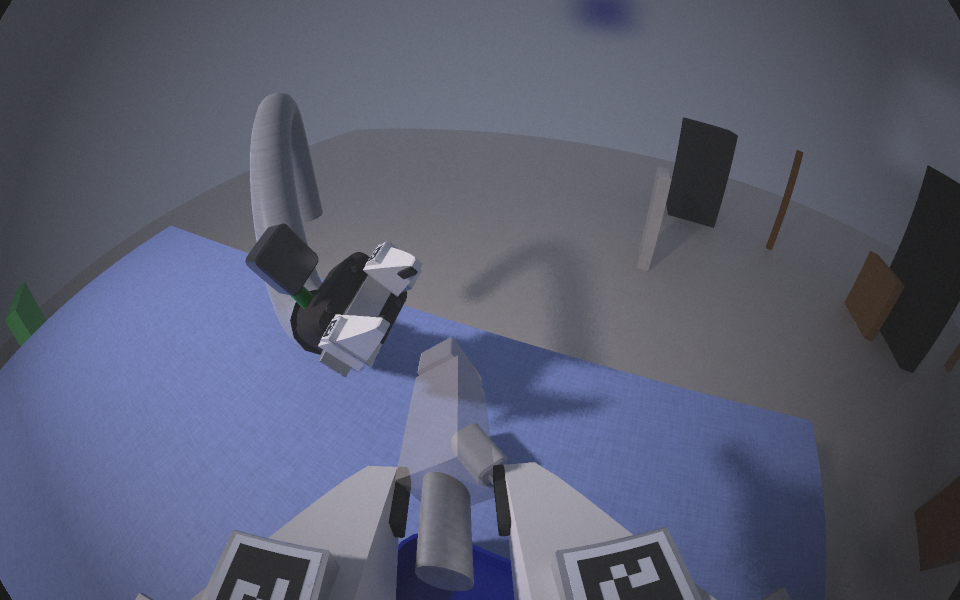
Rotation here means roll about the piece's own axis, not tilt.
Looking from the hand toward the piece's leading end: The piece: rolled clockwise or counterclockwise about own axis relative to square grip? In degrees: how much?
counterclockwise, 29 deg
